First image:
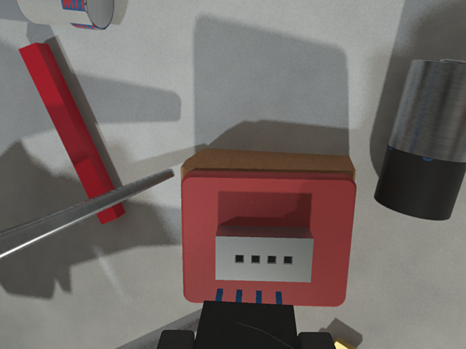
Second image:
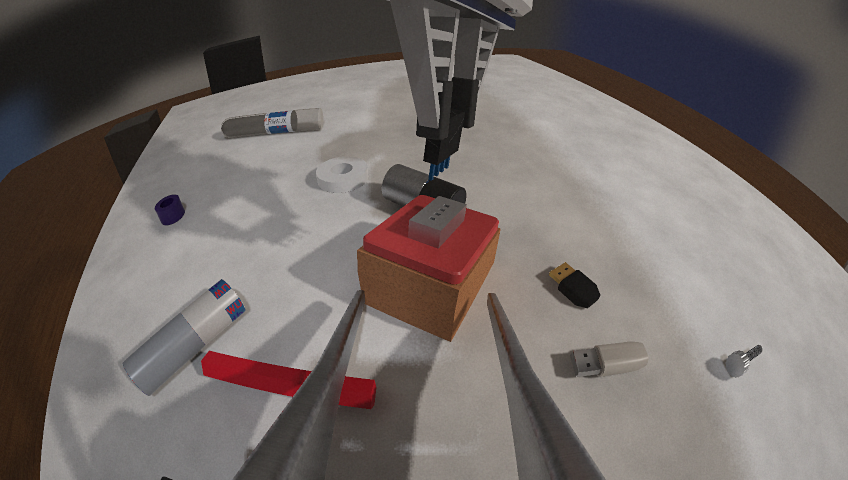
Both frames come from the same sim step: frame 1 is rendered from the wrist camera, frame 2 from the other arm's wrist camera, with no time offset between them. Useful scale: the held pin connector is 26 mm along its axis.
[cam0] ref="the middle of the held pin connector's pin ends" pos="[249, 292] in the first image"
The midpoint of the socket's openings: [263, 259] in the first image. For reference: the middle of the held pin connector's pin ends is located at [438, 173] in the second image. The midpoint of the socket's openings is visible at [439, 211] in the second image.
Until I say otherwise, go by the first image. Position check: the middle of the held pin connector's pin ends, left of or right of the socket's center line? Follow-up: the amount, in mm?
left, 5 mm

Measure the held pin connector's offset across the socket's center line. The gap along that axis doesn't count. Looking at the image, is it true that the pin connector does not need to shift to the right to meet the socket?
No

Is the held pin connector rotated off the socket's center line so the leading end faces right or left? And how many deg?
right, 2 deg

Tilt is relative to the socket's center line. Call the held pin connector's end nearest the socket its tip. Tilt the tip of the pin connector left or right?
Left

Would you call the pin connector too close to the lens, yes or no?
Yes

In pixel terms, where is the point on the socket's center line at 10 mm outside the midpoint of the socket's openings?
[265, 275]

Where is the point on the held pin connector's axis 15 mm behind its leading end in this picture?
[247, 332]

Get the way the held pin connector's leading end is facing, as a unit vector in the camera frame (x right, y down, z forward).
[0.07, -0.30, 0.95]

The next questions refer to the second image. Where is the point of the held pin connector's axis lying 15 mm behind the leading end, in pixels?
[444, 140]

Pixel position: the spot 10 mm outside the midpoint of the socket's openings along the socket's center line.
[442, 191]

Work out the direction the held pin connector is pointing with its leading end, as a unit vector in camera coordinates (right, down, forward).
[-0.12, 0.80, 0.58]

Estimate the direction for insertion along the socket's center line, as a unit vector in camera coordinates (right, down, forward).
[-0.09, 0.84, 0.53]

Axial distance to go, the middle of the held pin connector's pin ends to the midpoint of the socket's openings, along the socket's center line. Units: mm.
20 mm

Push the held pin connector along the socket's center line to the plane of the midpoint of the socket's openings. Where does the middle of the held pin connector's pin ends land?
[433, 215]

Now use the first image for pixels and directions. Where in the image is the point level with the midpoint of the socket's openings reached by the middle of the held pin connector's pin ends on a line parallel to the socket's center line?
[248, 256]

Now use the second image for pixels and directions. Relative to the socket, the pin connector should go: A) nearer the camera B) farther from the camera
B

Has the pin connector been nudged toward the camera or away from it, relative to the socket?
Toward it
